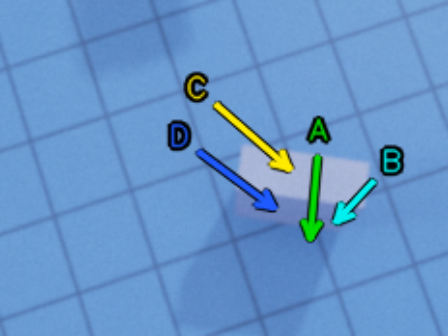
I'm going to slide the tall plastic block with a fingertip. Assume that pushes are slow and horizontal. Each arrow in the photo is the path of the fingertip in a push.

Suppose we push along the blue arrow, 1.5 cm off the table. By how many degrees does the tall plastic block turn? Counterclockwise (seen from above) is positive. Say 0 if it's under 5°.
16
